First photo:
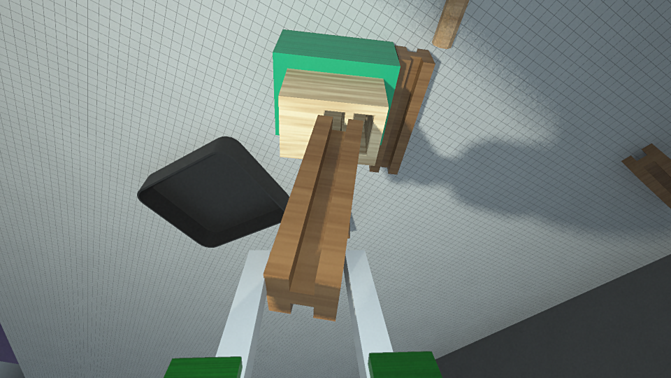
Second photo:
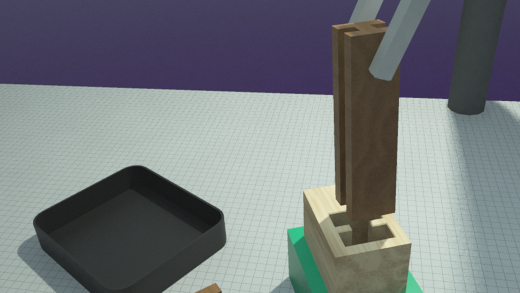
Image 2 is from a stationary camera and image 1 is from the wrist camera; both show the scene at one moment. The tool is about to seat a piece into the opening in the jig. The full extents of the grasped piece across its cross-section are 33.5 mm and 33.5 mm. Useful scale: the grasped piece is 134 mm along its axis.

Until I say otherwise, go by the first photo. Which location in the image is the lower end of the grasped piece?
[338, 137]

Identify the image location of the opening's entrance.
[346, 134]

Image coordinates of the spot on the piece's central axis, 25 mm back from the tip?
[334, 156]

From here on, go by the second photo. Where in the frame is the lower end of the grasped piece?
[364, 205]

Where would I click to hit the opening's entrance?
[360, 224]

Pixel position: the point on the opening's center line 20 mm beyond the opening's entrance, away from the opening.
[361, 203]

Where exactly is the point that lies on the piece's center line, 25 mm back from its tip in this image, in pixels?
[364, 176]

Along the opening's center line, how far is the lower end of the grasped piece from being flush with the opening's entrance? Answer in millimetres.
12 mm

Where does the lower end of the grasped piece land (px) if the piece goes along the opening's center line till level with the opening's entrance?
[363, 218]

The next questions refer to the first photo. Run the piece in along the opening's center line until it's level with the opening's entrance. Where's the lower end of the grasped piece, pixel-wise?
[339, 128]

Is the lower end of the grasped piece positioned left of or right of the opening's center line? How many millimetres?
6 mm left

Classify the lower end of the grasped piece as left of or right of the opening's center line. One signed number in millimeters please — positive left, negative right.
6

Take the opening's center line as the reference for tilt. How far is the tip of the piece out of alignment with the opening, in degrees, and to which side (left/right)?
6 degrees, right

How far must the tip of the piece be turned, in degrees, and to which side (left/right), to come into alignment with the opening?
6 degrees, left

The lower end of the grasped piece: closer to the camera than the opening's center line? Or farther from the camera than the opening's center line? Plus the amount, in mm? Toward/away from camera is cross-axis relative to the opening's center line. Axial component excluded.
6 mm closer

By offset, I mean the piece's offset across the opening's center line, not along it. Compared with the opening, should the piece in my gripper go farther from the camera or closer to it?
It should go farther from the camera.
